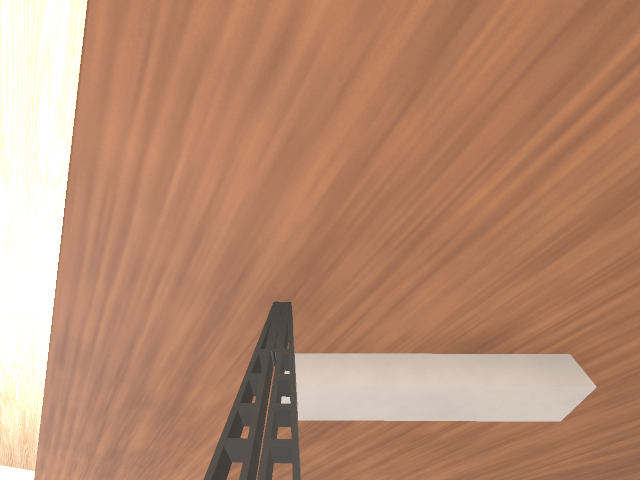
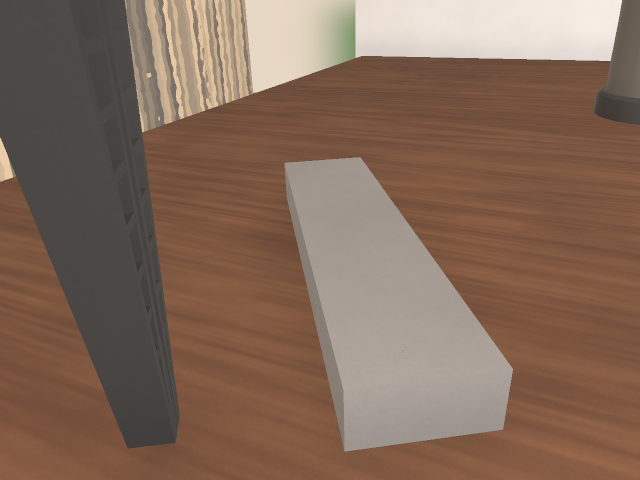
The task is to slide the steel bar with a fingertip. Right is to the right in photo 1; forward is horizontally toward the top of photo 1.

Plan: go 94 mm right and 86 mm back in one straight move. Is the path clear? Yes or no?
No
